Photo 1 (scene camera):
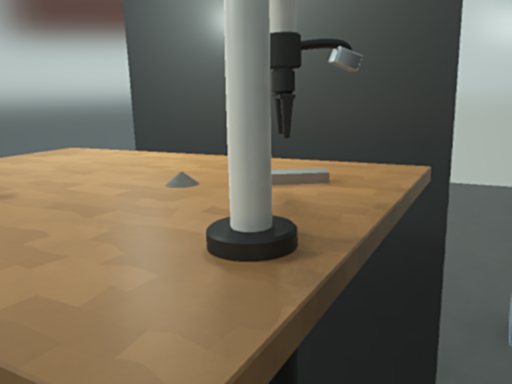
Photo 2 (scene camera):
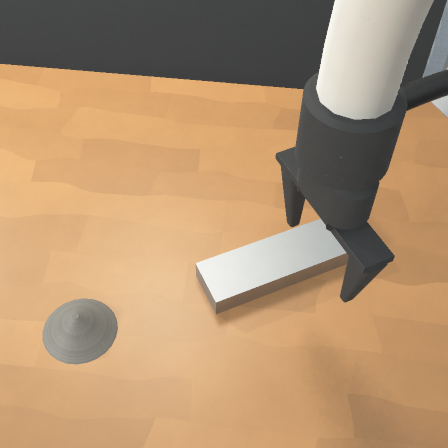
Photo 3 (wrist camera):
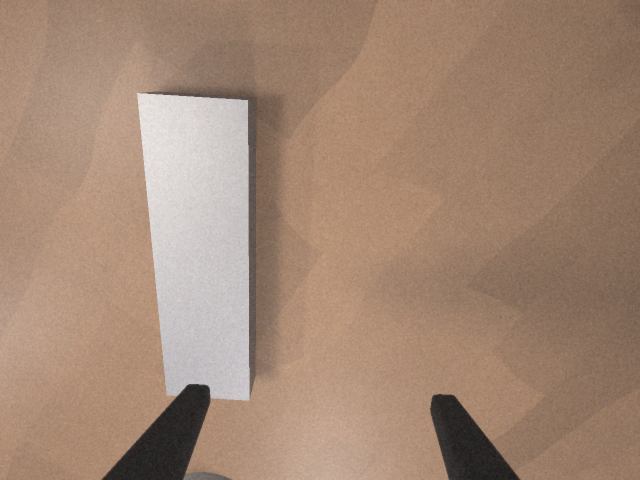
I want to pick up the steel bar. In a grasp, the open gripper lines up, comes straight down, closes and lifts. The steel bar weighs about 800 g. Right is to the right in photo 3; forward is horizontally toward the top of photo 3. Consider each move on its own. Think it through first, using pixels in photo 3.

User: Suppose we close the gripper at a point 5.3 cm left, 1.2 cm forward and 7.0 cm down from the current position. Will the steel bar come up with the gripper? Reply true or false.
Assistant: Open fingertips: (132, 257) and (277, 262)
Their height above the table: 1.2 cm
Way in: clear.
The fingers overlap it by 0.6 cm from their tips.
Width at the pads: 4.0 cm
Once gripped, the pads press on it head-on.
Weight: about 800 g
Center of mass: (207, 260), 0.2 cm horizontally from the middle of where it's gripped
The pads can hold that.
Answer: true

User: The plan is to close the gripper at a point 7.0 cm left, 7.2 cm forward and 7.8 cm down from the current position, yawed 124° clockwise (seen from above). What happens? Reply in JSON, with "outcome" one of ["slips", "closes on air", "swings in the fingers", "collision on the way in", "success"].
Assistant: Open fingertips: (118, 177) and (191, 43)
Their height above the table: 0.5 cm
Way in: clear.
The fingers overlap it by 1.3 cm from their tips.
They meet a corner or a slope.
That's too steep for friction to hold.
Answer: {"outcome": "slips"}

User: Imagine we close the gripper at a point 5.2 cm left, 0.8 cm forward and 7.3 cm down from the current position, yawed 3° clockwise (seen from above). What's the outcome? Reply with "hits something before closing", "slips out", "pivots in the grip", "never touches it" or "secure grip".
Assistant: Open fingertips: (138, 258) and (280, 270)
Their height above the table: 0.9 cm
Way in: clear.
The fingers overlap it by 0.9 cm from their tips.
Width at the pads: 4.0 cm
Once gripped, the pads press on it head-on.
Weight: about 800 g
Center of mass: (207, 260), 0.2 cm horizontally from the middle of where it's gripped
The pads can hold that.
Answer: secure grip

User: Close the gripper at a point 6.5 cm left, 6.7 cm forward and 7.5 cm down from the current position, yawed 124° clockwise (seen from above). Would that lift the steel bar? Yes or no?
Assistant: Open fingertips: (130, 192) and (204, 59)
Their height above the table: 0.7 cm
Way in: clear.
The fingers overlap it by 1.1 cm from their tips.
They meet a corner or a slope.
That's too steep for friction to hold.
Answer: No

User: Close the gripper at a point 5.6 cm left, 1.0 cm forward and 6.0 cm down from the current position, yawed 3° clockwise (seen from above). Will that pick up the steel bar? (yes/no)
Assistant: Open fingertips: (114, 267) and (266, 280)
Their height above the table: 2.2 cm
Way in: clear.
Between the pads: nothing. They close 0.4 cm short of it.
Answer: no
